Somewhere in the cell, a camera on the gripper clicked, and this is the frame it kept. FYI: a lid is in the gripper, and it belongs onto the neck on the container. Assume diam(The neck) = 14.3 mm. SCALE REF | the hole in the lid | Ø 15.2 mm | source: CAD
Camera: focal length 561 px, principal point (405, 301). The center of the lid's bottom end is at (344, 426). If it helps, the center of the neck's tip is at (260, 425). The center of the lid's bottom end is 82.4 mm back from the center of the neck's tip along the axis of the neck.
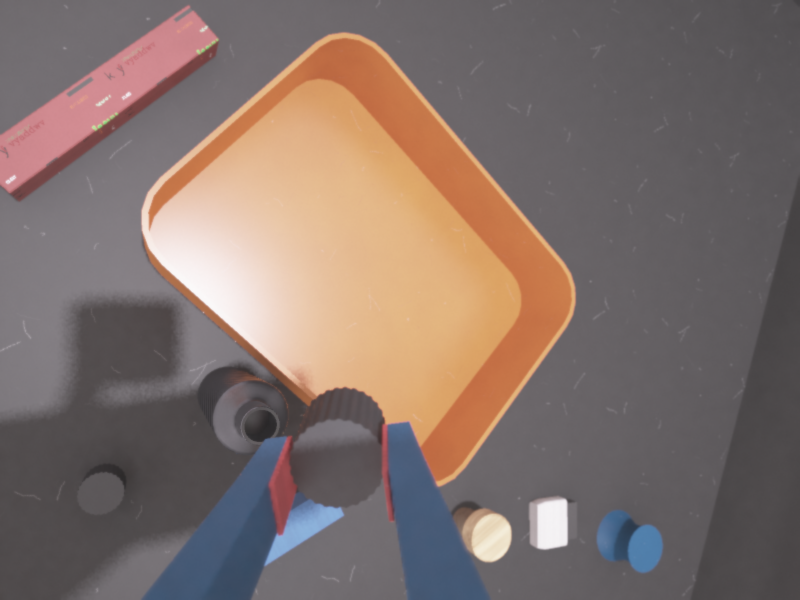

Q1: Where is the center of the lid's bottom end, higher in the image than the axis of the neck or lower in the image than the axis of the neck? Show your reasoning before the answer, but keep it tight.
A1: Leading end at (344, 426), neck at (260, 425)
Gap along the axis ≈ 82.4 mm
Pushed straight on, it lands at (277, 391)
Its miss has a component of 33.7 px toward the top of the picture
Scale that way ≈ 2.72 px/mm
Offset = 33.7 / 2.72 = 12.4 mm
Answer: higher
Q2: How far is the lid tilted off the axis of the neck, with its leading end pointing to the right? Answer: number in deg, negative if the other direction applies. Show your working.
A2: Leading end at (344, 426)
10 mm back along its center line: (340, 444)
If it were straight, that would be at (357, 433)
The difference has a component of 15.4 px to the left
At about 4.32 px/mm, that's 15.4 / 4.32 = 3.6 mm
Its rear end leans asin(3.6 / 10) = 21° that way, so its leading end points to the right
Answer: 21
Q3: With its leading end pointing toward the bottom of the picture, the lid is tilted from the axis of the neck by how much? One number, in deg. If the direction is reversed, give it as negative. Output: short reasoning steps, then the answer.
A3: Leading end at (344, 426)
10 mm back along its center line: (340, 444)
If it were straight, that would be at (357, 433)
The difference has a component of 11.0 px toward the bottom of the picture
At about 4.55 px/mm, that's 11.0 / 4.55 = 2.4 mm
Its rear end leans asin(2.4 / 10) = 14° that way, so its leading end points toward the top of the picture
Answer: -14
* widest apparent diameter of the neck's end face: 41 px
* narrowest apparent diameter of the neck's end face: 37 px
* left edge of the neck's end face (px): (240, 427)
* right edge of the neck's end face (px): (280, 424)
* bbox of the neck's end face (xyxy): [240, 406, 280, 445]
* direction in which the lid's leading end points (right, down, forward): [-0.04, -0.19, 0.98]
